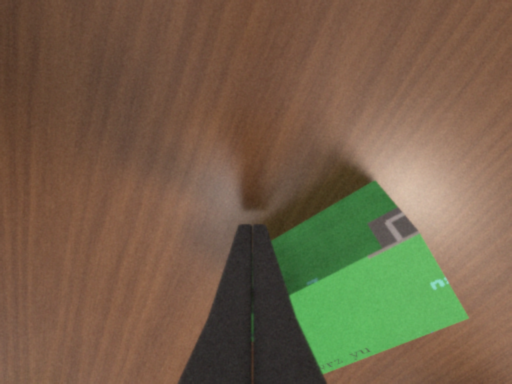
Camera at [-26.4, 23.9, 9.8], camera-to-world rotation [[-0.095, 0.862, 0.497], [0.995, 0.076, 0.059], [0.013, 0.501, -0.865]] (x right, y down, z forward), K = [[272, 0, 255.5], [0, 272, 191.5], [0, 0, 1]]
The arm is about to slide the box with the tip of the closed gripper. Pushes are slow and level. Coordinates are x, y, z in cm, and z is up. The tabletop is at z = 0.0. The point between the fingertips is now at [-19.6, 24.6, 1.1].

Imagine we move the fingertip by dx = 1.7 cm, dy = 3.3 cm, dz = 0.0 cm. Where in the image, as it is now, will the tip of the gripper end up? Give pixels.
[323, 265]

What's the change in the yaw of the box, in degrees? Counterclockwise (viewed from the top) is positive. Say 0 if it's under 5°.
0
